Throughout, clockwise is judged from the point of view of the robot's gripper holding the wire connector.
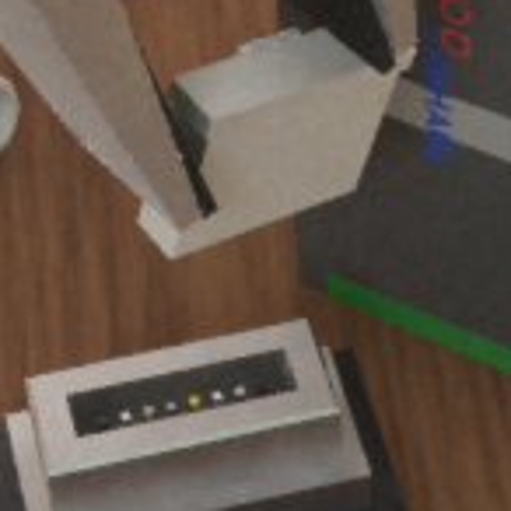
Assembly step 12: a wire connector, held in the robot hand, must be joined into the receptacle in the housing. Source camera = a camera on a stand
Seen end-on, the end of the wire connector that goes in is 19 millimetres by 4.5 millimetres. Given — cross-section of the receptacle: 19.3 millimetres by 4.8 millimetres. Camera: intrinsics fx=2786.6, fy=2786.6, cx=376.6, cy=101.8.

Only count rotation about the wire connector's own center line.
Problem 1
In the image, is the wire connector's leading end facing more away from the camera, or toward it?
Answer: Away
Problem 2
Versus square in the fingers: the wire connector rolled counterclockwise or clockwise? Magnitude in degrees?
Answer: Clockwise, 4 degrees
